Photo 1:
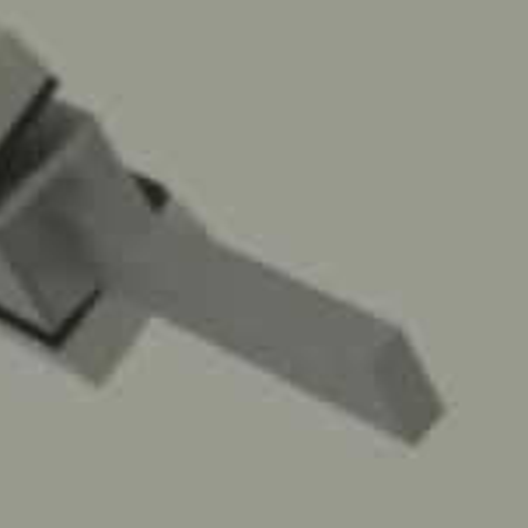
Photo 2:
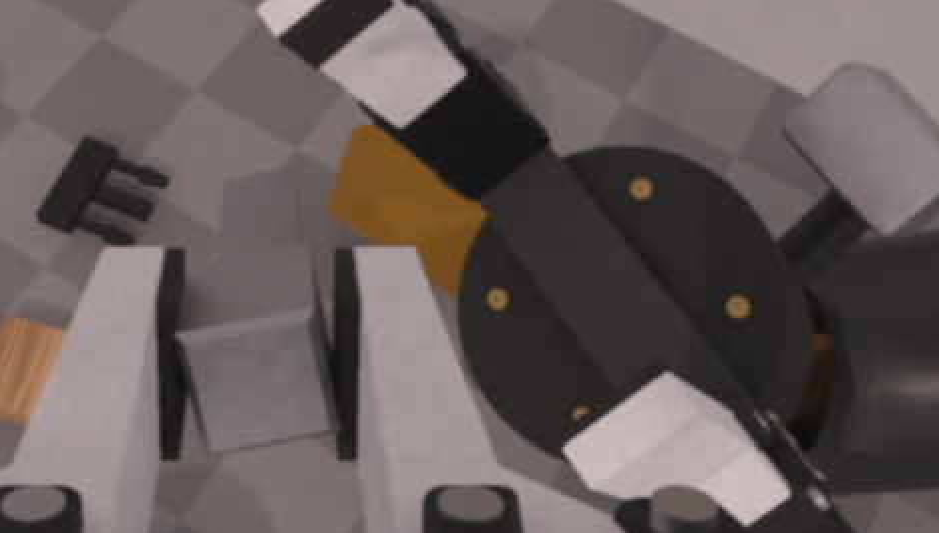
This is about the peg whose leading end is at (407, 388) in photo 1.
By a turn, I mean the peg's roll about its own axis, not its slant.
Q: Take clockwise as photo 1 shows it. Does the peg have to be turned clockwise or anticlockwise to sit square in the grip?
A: anticlockwise
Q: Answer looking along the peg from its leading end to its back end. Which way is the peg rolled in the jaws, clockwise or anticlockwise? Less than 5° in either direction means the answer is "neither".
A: clockwise
